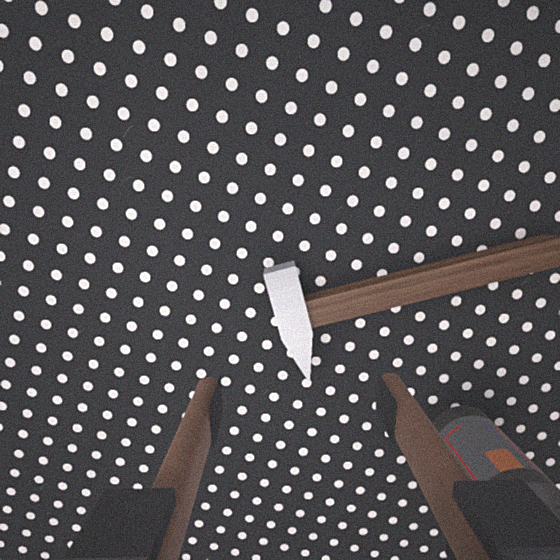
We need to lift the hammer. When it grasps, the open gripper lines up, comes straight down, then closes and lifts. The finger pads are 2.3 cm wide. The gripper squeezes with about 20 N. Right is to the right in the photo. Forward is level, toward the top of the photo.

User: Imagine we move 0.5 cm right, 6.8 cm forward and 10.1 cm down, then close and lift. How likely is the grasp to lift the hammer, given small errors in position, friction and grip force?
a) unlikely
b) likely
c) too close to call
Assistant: a
